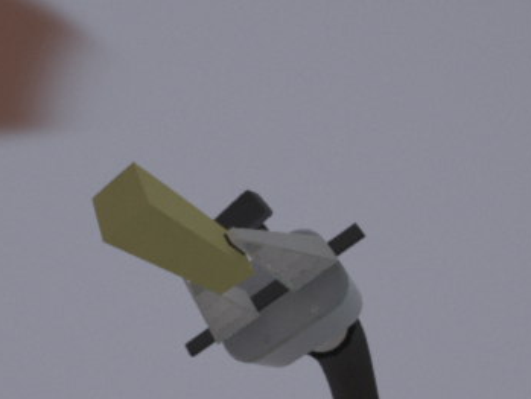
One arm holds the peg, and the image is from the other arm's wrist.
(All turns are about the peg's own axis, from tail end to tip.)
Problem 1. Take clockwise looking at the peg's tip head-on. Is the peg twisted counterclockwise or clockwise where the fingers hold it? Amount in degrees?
4° clockwise
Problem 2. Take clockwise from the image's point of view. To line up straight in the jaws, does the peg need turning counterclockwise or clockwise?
Counterclockwise
